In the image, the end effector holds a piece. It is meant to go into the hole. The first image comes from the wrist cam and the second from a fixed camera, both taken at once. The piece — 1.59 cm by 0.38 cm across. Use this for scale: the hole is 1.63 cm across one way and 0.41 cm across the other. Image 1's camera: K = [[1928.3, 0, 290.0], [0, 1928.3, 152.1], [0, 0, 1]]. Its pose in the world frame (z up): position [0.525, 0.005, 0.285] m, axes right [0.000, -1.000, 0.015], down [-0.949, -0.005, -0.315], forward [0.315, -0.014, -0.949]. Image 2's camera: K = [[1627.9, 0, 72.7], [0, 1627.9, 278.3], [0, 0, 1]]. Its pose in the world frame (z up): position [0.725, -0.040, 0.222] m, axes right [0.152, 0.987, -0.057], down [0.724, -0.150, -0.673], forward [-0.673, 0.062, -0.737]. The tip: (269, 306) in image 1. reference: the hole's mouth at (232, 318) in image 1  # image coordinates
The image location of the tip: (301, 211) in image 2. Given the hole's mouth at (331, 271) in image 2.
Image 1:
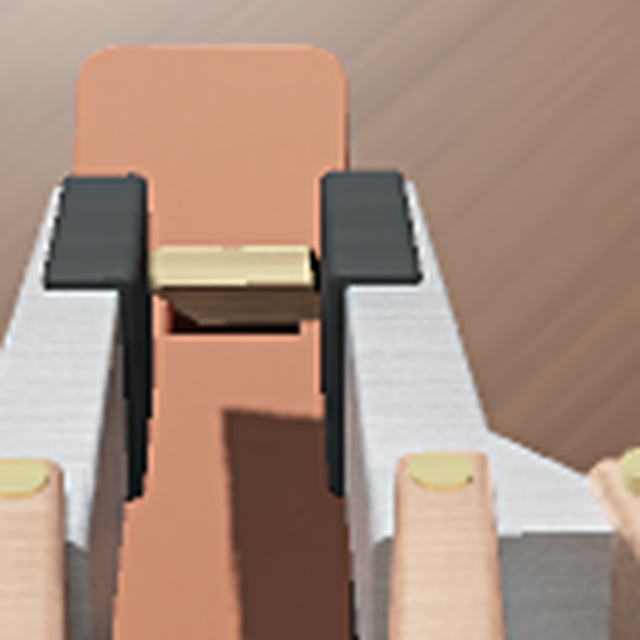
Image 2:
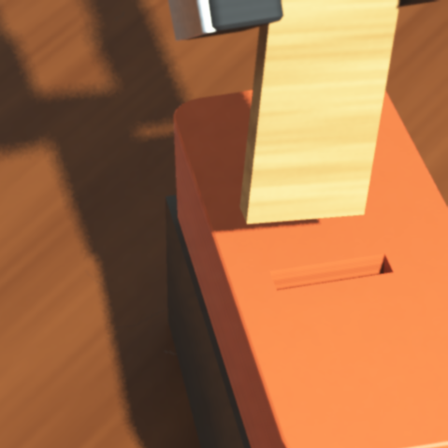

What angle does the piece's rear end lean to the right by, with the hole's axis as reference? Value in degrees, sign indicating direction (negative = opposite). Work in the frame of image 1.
-6
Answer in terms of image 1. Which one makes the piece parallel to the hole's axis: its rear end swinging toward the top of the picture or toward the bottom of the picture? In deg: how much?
up, 1°
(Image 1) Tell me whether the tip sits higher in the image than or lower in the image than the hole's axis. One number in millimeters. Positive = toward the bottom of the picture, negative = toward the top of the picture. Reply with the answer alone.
-0.2
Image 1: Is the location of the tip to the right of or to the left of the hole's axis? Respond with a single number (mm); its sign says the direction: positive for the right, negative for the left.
+4.4
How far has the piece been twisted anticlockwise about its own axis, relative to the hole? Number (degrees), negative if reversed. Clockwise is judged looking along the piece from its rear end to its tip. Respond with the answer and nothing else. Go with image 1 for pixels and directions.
+1
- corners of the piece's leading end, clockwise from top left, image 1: (201, 291), (337, 288), (338, 320), (201, 324)
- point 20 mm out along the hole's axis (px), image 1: (230, 298)
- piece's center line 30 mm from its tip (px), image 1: (239, 278)
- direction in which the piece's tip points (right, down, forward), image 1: [0.09, 0.17, 0.98]
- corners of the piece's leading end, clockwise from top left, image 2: (239, 208), (355, 199), (363, 215), (246, 225)
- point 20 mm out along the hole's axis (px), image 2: (335, 154)
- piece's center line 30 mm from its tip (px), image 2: (329, 11)
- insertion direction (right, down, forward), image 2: [0.08, 0.76, 0.65]
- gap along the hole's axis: 11.4 mm
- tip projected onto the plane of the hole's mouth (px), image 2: (300, 277)
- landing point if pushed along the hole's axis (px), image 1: (269, 317)
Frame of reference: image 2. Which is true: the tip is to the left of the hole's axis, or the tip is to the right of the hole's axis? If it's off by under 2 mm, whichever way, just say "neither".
left
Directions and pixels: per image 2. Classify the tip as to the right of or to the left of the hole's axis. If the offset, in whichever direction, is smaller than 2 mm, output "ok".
left
